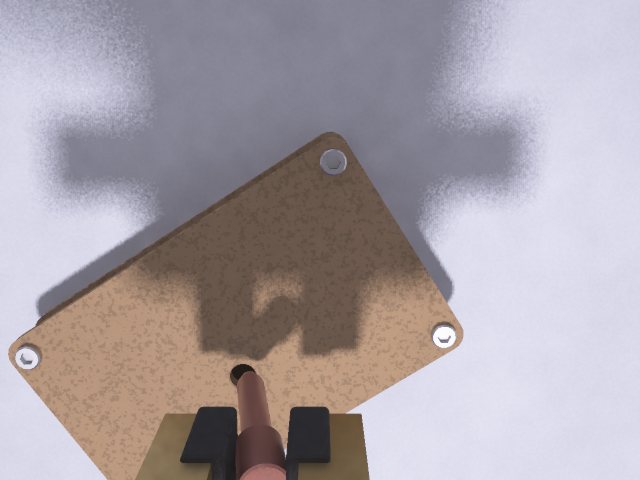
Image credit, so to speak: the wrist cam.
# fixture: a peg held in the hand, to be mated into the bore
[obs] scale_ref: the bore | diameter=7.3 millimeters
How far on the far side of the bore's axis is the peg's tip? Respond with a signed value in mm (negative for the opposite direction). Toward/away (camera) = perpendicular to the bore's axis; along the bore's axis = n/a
-5.0
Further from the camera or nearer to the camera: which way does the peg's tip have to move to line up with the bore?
further
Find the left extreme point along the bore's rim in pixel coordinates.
(230, 374)
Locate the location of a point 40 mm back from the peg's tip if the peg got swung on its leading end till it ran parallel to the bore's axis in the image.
(233, 467)
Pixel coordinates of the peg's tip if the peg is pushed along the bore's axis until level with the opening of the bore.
(252, 361)
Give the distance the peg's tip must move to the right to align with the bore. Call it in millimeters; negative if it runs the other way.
-1.8
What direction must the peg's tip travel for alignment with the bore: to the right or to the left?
left
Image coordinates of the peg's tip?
(249, 378)
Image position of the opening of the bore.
(243, 376)
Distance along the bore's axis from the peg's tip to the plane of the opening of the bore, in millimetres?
10.7 mm
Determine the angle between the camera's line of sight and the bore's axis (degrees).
26°
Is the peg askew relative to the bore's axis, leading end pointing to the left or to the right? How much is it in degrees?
left, 8°
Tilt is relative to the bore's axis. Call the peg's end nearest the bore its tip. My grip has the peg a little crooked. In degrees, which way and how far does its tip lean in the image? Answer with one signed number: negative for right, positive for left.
8°
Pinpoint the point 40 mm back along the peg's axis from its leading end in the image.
(261, 469)
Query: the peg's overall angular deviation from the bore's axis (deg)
8°
